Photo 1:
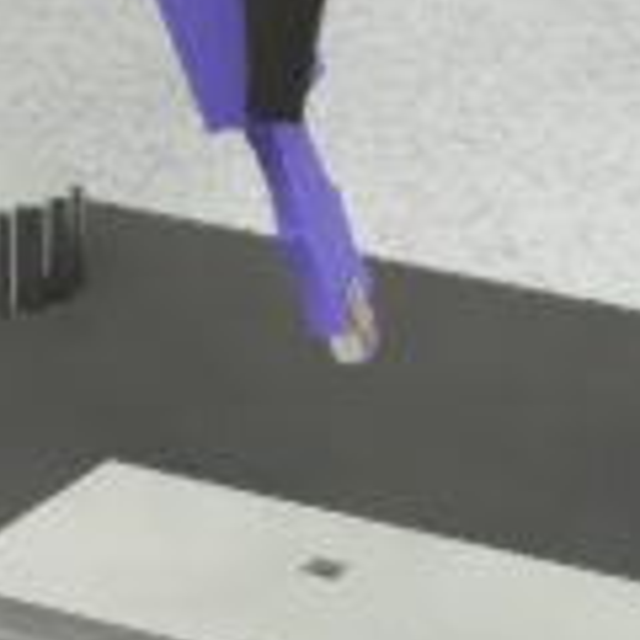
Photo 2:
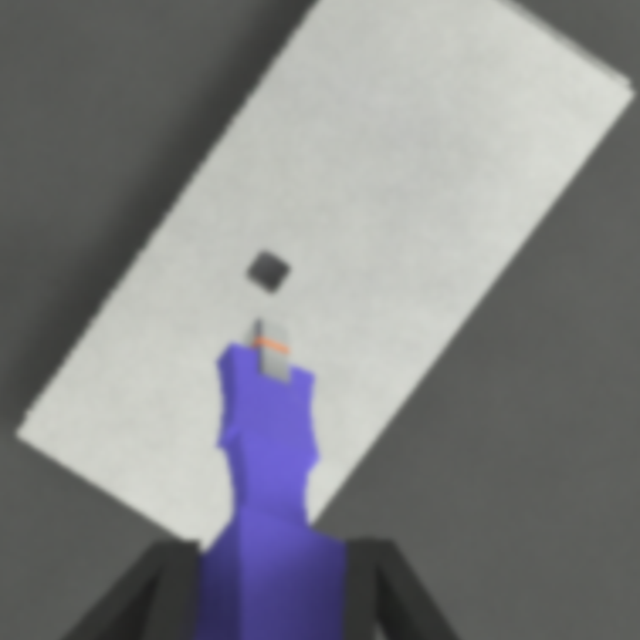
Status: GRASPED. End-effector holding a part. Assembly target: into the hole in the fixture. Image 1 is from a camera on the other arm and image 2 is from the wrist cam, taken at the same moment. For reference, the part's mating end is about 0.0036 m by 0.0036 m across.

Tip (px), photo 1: [359, 352]
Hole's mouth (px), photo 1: [325, 567]
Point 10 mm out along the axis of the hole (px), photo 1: [327, 474]
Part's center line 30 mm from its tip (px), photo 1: [255, 70]
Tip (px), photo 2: [264, 333]
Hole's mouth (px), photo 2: [268, 272]
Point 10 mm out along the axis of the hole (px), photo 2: [260, 305]
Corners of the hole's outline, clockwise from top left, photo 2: [262, 247], [294, 267], [273, 296], [242, 276]
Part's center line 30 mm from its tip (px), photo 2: [271, 583]
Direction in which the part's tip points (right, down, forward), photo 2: [-0.08, -0.57, 0.82]
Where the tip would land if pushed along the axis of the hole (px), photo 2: [283, 251]
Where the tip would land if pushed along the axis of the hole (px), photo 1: [351, 573]
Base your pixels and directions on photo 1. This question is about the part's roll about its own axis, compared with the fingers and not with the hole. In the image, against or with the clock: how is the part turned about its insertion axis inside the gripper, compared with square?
with the clock
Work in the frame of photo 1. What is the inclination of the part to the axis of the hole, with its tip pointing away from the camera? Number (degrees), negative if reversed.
+9
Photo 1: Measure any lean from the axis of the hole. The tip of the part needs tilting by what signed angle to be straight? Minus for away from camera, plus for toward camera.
+9°
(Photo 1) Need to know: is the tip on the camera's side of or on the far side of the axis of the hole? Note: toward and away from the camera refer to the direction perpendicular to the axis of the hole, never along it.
Camera's side
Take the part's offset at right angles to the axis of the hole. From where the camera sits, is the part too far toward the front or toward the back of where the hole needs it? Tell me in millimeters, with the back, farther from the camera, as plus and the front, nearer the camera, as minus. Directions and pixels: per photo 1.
-1.3 mm
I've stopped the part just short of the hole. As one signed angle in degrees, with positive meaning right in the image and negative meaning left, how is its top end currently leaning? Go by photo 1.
-20°
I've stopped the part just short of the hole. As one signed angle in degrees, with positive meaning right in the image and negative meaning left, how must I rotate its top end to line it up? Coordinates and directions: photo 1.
20°
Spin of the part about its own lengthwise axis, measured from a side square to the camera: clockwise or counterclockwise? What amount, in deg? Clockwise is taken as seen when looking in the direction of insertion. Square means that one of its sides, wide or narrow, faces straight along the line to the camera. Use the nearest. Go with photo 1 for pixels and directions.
Hard to tell from this view: probably between 82° clockwise and 18° clockwise. I'd look again from closer, or from another side.
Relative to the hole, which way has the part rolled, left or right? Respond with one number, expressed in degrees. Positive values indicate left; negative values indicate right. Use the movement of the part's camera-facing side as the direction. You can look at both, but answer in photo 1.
-4
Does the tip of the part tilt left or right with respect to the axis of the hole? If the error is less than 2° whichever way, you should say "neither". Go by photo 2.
Left
